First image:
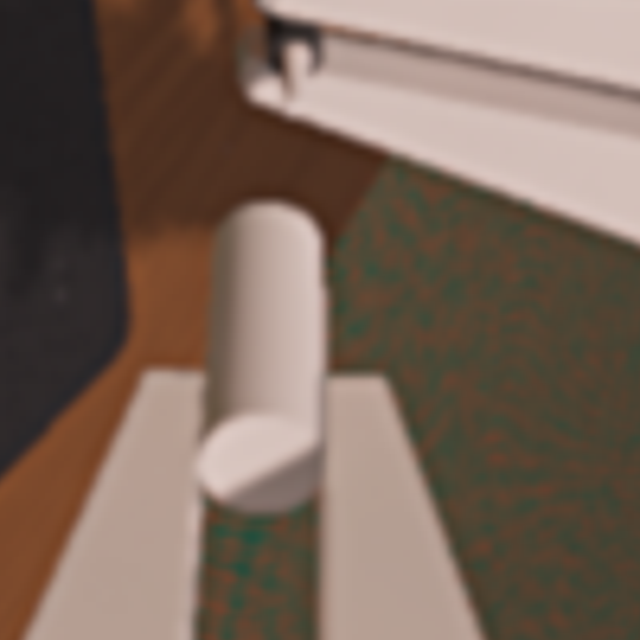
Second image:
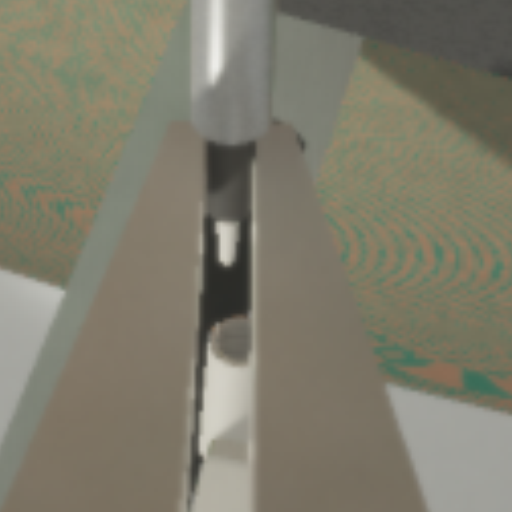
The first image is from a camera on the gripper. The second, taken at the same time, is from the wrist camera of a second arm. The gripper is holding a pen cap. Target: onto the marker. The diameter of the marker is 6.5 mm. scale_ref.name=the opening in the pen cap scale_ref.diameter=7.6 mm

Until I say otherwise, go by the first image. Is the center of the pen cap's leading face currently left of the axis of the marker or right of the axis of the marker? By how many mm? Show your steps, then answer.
Leading end at [266, 248], marker at [294, 108]
Gap along the axis ≈ 21.9 mm
Pushed straight on, it lands at [269, 125]
Its miss has a component of 24.8 px left
Scale that way ≈ 9.89 px/mm
Offset = 24.8 / 9.89 = 2.5 mm
=> Left, 2.5 mm

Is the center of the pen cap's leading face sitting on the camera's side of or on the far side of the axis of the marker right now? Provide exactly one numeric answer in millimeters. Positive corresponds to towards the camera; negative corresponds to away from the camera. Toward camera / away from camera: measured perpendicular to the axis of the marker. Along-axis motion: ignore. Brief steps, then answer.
The first image: leading end at [266, 248], marker at [294, 108]
The second image: leading end at [240, 340], marker at [227, 258]
Let g be the gap along the axis, d the offset away from the first image's camera, and s the offset to the right in the first image
s ≈ -2.5 mm
In the first image it looks 12.8 mm out along the axis: 0.51 g + 0.86 d + 0.01 s = 12.8
In the second image it looks 2.5 mm across the axis (right is positive): 0.98 d - 0.21 s = 2.5
Solving: g = 21.7 mm, d = 2.0 mm
=> -2.0
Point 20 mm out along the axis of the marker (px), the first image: [294, 218]
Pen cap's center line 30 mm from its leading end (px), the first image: [262, 455]
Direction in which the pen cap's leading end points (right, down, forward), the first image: [0.07, -0.48, 0.87]
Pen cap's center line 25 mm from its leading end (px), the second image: [230, 426]
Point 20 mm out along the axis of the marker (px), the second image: [224, 343]
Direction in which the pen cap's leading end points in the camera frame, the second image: [0.00, -0.81, -0.59]
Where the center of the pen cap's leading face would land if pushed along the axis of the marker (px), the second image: [245, 248]
